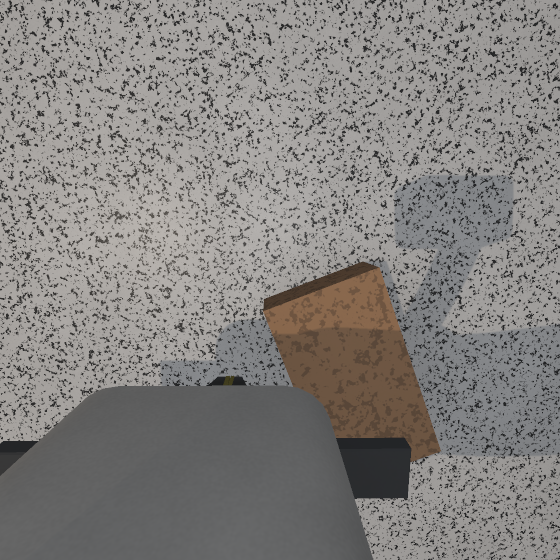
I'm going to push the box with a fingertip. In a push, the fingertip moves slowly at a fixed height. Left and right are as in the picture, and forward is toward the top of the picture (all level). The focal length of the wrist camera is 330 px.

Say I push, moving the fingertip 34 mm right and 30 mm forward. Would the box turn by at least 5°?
Yes.

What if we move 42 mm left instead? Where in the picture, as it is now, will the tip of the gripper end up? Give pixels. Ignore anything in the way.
(140, 381)
